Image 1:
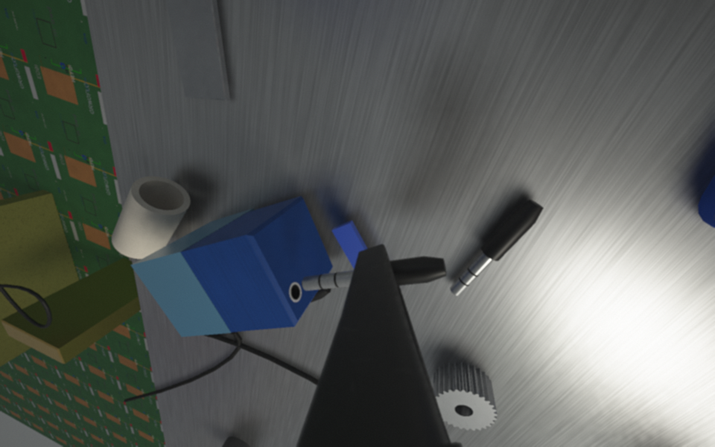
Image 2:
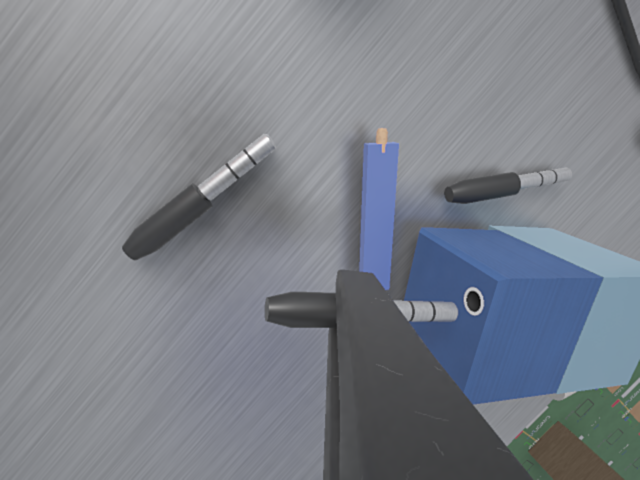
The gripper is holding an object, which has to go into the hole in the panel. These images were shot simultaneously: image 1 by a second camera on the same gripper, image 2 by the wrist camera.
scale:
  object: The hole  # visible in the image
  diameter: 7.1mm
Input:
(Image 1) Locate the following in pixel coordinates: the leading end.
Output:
[304, 283]
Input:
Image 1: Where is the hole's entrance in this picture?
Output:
[295, 292]
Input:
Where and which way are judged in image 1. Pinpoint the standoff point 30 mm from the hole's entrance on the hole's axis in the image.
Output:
[353, 283]
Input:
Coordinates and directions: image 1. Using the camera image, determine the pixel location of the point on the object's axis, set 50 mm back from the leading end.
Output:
[414, 270]
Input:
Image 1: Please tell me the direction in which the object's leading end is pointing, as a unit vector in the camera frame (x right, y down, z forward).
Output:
[-0.92, 0.18, 0.35]
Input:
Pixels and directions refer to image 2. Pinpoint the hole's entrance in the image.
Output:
[473, 301]
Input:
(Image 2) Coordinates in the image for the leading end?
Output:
[453, 311]
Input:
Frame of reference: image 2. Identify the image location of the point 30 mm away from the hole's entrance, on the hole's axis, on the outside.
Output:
[392, 304]
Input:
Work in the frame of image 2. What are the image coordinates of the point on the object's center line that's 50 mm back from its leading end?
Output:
[306, 309]
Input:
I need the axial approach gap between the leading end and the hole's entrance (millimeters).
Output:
7 mm
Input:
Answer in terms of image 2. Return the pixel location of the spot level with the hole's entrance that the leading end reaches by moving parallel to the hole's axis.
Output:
[470, 311]
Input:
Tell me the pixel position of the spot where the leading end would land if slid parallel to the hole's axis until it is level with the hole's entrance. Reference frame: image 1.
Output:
[292, 285]
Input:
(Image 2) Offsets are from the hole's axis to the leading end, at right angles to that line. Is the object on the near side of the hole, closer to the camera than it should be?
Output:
No
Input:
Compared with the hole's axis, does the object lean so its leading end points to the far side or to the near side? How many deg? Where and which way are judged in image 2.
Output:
Far side, 1°
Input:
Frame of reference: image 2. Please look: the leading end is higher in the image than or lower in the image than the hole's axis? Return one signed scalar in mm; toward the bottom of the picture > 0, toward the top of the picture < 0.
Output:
+3
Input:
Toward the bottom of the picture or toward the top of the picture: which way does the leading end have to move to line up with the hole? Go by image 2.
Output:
Up
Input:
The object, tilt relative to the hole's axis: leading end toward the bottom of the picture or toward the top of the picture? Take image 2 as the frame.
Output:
Down
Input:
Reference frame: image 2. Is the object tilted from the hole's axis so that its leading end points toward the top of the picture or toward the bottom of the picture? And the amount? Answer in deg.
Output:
Down, 3°
